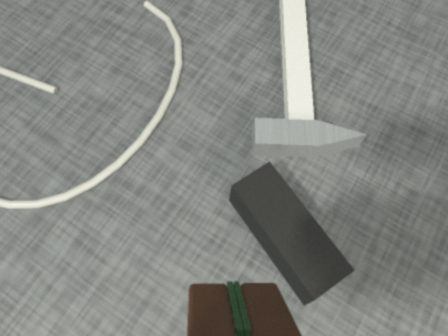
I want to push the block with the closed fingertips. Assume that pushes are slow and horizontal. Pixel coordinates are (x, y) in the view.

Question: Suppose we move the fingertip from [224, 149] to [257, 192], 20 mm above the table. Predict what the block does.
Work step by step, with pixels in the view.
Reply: In the view, it goes mostly down.
The center of mass is at [286, 232].
The push's line passes through the center of mass.
Pushing down, through the center of mass, slides it with almost no turn.
Answer: It slides along with almost no turn.
